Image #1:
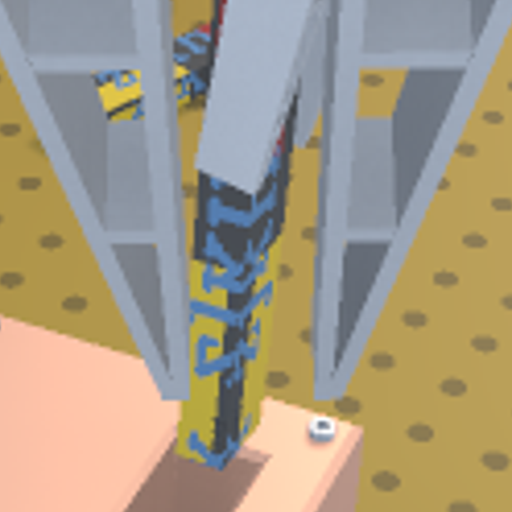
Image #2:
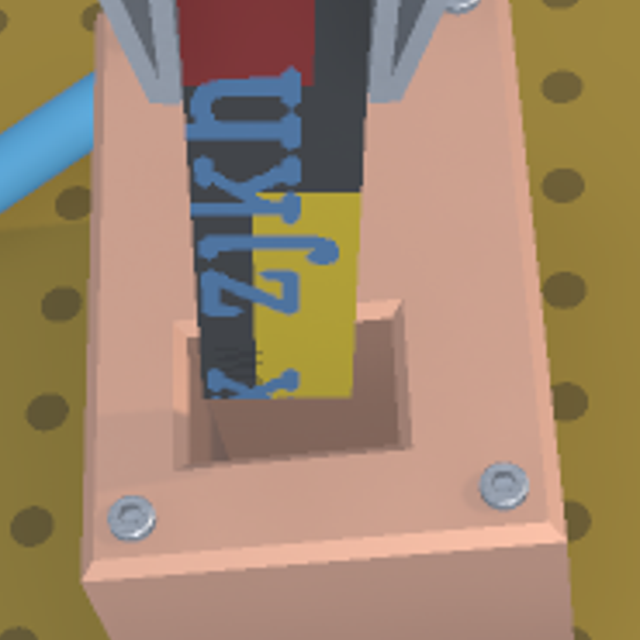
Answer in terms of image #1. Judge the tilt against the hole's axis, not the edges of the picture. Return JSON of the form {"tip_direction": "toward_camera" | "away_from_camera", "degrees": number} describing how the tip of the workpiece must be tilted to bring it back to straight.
{"tip_direction": "away_from_camera", "degrees": 7}
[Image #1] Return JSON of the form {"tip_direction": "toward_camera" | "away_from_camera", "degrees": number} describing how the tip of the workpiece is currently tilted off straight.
{"tip_direction": "toward_camera", "degrees": 7}
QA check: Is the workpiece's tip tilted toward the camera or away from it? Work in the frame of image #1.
The tip is tilted 7° toward the camera.
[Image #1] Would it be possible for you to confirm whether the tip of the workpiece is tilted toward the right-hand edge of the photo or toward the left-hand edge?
It is tilted toward the left-hand edge.
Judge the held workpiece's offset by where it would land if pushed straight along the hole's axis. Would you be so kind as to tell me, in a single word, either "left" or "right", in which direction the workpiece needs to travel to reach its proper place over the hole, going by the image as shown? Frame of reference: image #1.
left
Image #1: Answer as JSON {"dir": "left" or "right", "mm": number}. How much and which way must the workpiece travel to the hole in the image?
{"dir": "left", "mm": 4.2}
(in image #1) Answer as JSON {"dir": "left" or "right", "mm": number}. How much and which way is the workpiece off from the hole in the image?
{"dir": "right", "mm": 4.2}
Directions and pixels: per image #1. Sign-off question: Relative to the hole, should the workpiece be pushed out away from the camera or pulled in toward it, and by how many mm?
Out away from the camera, 1.7 mm
